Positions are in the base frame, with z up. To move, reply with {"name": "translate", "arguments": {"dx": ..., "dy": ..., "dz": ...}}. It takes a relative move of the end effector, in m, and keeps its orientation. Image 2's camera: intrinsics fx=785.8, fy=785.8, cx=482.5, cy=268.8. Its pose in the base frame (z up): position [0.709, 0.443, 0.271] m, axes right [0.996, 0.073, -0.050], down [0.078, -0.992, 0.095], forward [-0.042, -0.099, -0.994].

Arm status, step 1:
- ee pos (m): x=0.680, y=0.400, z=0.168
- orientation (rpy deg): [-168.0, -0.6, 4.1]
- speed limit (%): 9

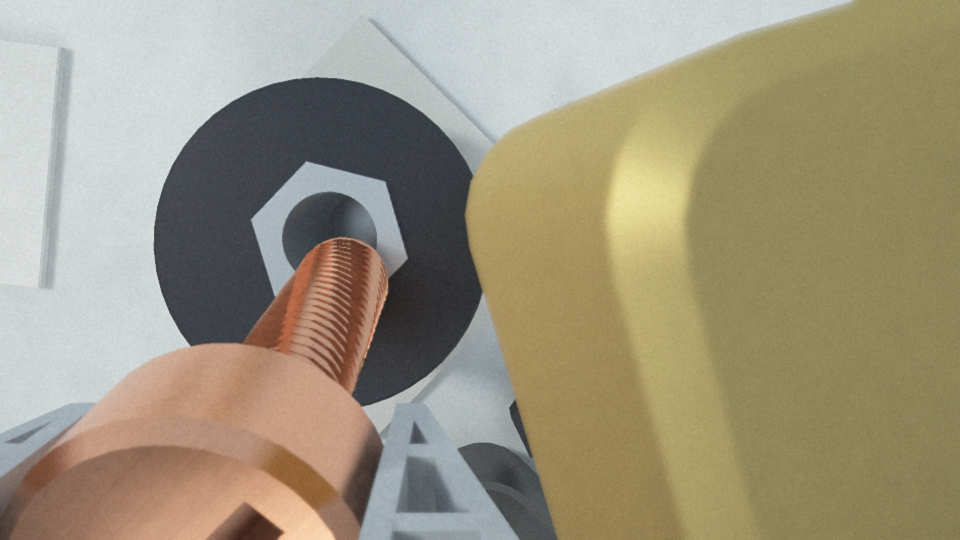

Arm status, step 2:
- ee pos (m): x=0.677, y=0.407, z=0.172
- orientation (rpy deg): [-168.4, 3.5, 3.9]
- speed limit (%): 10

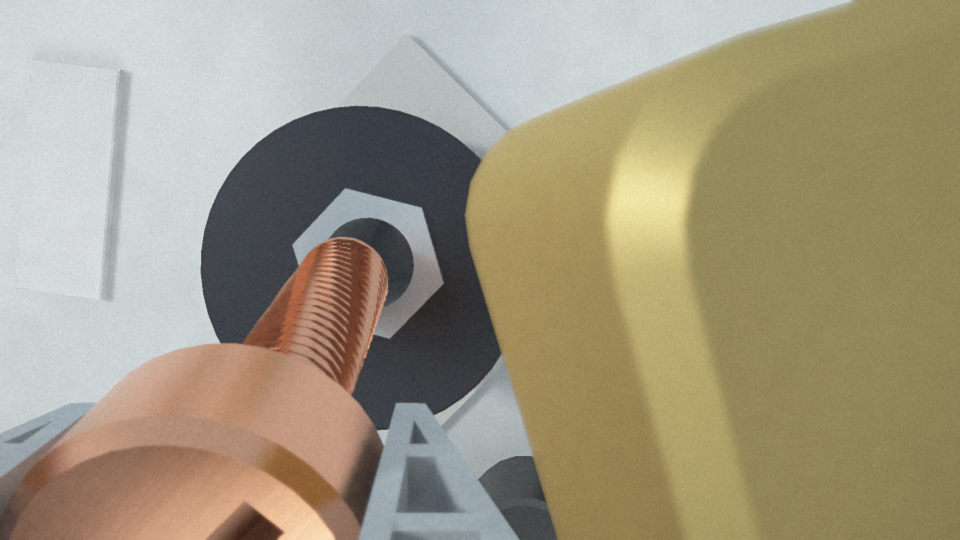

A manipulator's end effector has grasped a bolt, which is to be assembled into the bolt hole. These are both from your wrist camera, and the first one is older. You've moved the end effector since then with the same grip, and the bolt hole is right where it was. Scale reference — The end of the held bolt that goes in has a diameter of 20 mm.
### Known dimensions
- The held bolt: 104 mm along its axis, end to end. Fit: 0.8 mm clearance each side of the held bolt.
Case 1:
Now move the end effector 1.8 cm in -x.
{"name": "translate", "arguments": {"dx": -0.018, "dy": 0.000, "dz": 0.000}}

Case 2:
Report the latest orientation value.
[-168.4, 3.5, 3.9]
